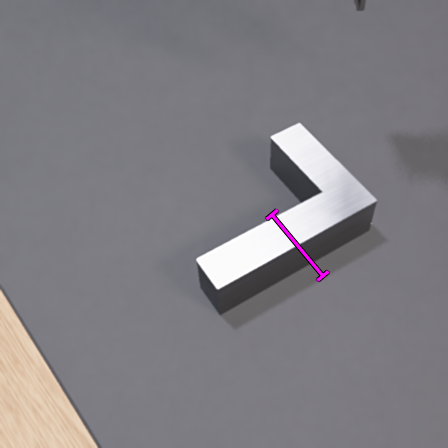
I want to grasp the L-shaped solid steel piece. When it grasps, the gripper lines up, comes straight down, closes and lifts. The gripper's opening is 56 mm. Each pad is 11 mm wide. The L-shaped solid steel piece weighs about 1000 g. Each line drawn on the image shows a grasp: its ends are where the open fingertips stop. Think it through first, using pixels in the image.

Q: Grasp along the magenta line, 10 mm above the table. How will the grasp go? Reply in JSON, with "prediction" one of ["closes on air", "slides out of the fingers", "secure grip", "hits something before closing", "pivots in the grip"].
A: Open fingertips: (271, 214) and (322, 275)
Way in: clear.
The fingers overlap it by 22 mm from their tips.
Width at the pads: 23 mm
Once gripped, the pads press on it head-on.
Weight: about 1000 g
Center of mass: (295, 218), 15 mm horizontally from the middle of where it's gripped
The pads can hold that.
Answer: {"prediction": "secure grip"}
